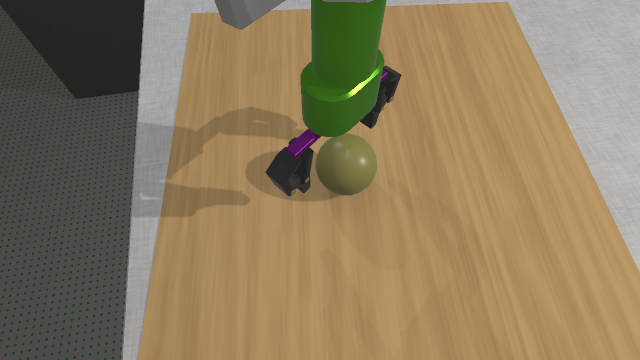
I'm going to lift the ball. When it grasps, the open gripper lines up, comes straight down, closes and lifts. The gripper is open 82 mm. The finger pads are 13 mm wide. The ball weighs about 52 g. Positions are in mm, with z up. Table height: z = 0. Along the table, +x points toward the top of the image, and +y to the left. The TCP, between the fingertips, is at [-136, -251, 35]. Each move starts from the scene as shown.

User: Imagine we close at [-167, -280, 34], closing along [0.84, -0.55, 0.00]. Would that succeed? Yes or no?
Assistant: No

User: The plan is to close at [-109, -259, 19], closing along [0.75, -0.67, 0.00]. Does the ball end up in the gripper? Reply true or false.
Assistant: false

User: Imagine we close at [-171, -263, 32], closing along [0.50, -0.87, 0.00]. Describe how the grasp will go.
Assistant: It slips out as the fingers close.

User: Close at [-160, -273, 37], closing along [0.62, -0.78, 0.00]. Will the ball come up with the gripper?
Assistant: No.

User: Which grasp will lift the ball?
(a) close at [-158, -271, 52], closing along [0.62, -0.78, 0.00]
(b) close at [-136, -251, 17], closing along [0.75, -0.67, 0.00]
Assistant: (b)

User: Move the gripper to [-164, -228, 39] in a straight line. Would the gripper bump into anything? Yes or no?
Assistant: Yes

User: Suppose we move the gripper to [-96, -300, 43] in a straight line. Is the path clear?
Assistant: No
